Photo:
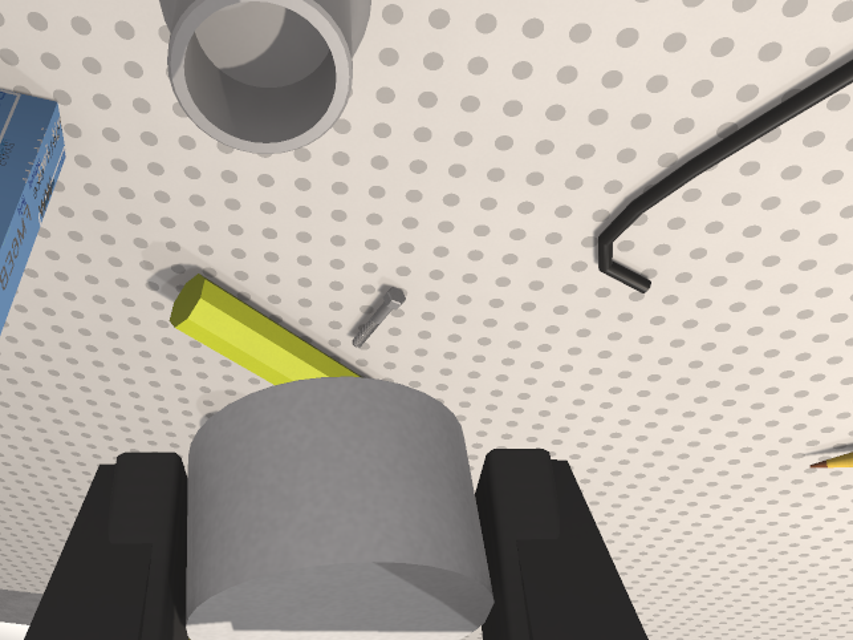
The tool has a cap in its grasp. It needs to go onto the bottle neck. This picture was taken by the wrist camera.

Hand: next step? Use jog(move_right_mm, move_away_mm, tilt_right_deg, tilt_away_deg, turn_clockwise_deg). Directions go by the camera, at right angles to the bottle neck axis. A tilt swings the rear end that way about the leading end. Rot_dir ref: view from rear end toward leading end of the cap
jog(-10.0, -5.9, -4, -1, 0)
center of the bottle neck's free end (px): [260, 77]
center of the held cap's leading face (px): [327, 457]
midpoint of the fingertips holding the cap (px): [334, 483]
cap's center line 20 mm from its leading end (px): [341, 620]
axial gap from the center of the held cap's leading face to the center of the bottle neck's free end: 62.6 mm
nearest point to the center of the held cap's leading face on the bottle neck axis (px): [239, 425]
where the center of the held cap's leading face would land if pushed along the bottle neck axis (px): [325, 117]
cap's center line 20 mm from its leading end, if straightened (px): [328, 619]
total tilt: 4°
